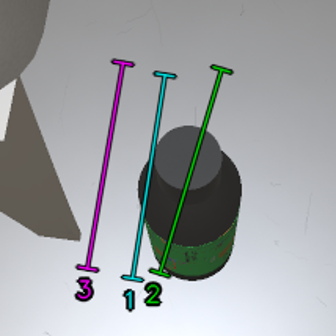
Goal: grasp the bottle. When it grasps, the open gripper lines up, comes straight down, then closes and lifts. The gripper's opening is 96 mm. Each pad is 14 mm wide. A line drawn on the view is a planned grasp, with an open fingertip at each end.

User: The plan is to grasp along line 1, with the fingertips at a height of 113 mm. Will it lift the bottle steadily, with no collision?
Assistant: No
